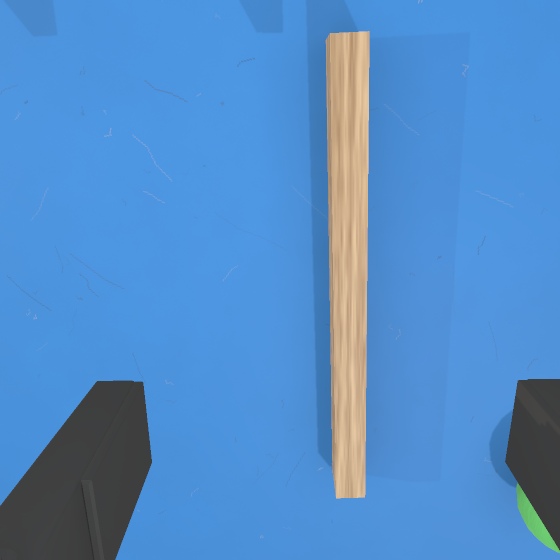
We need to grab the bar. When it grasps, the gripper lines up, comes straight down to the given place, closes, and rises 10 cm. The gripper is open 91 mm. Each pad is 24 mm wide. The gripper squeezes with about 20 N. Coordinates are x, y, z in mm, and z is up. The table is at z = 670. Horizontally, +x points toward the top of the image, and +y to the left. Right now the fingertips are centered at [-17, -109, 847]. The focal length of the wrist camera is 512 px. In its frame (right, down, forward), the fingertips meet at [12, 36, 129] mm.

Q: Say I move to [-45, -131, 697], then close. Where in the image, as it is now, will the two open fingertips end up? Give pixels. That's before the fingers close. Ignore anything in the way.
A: [262, 305] and [429, 304]

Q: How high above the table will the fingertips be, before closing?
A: 27 mm

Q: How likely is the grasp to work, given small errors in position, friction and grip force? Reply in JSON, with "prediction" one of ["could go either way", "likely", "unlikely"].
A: {"prediction": "could go either way"}
